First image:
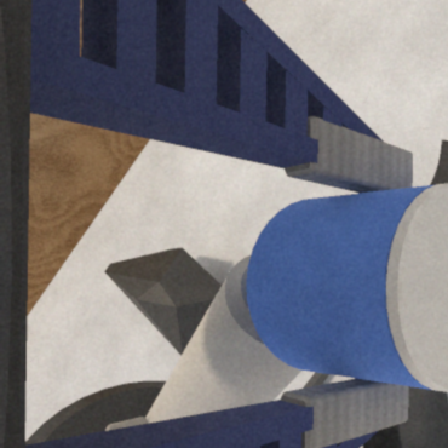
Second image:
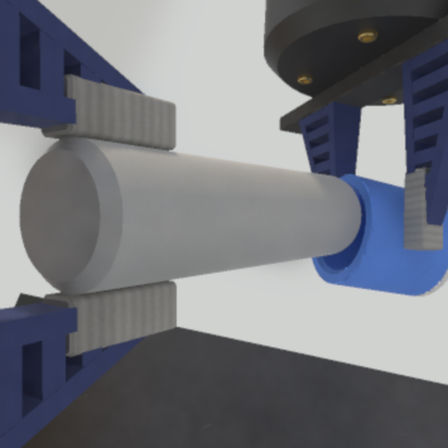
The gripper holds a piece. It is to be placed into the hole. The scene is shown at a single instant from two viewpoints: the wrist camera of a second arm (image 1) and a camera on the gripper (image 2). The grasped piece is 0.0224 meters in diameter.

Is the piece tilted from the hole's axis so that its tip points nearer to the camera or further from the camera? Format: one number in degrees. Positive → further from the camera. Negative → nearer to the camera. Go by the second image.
34.4
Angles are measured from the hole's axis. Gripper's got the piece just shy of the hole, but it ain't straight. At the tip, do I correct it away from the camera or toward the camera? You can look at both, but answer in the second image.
Toward
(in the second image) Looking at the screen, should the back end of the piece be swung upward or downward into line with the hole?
upward
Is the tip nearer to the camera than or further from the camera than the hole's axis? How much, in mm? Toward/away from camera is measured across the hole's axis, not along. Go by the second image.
1 mm nearer
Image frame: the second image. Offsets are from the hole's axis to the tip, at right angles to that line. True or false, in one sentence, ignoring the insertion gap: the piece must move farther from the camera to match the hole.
True, it must move farther from the camera.
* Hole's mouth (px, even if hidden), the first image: (324, 285)
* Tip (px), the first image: (292, 294)
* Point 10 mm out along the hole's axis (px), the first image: (289, 284)
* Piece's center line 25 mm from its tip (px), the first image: (248, 352)
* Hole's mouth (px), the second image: (337, 228)
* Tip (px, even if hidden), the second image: (326, 215)
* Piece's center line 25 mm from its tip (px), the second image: (281, 215)
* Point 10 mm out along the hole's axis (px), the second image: (308, 222)
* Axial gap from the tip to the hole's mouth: 5 mm
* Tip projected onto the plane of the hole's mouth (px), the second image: (342, 218)
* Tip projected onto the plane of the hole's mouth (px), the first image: (312, 294)
